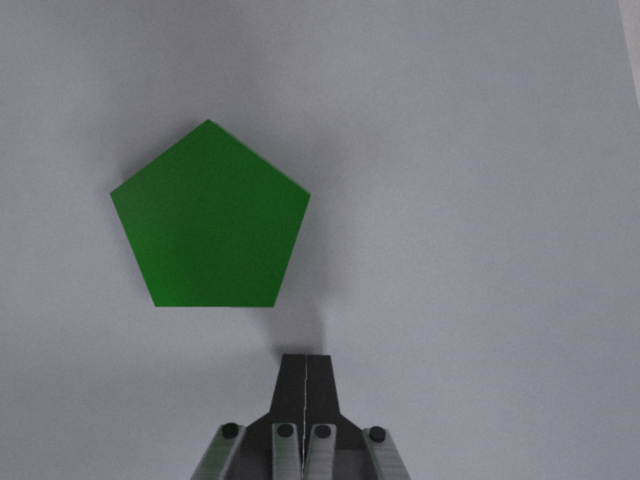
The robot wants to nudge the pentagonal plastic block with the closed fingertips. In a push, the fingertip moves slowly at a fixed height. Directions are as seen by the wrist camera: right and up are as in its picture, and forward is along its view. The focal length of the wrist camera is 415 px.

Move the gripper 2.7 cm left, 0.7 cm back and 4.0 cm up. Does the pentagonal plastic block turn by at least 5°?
No.

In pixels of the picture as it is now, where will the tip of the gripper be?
(230, 266)
